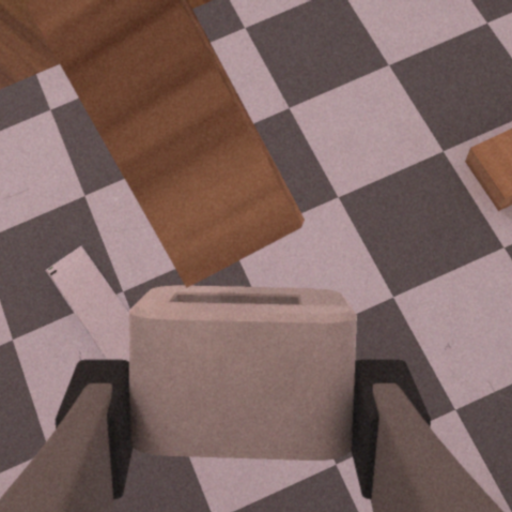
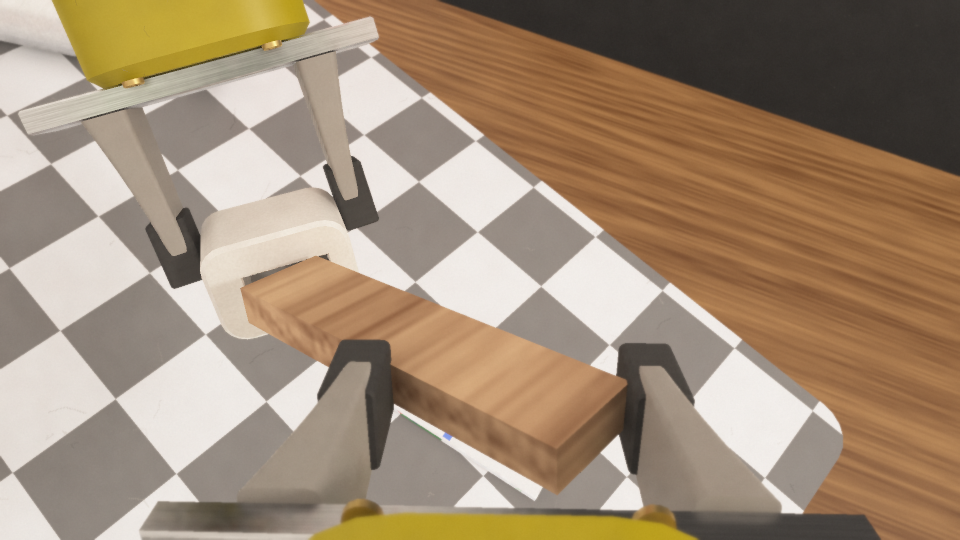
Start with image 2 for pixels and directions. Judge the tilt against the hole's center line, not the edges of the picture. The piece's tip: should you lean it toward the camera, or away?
toward
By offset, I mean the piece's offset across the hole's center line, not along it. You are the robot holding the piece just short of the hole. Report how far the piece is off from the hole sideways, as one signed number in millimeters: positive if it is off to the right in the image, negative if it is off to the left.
-2.2 mm
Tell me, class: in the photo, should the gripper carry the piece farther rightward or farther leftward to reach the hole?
It should carry it farther rightward.
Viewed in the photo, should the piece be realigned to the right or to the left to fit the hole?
Right
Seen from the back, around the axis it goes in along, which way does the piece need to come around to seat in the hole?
Counterclockwise
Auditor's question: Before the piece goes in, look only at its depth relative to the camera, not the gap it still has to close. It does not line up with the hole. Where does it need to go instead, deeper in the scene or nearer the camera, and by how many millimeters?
Deeper in the scene, 3.6 mm
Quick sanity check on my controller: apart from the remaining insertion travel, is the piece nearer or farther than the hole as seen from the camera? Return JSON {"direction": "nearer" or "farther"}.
{"direction": "nearer"}
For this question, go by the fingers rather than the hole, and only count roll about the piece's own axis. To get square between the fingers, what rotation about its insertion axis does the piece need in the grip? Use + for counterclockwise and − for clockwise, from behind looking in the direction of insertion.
-5°
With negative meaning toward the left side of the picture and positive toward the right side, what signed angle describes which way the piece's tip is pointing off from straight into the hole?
-29°
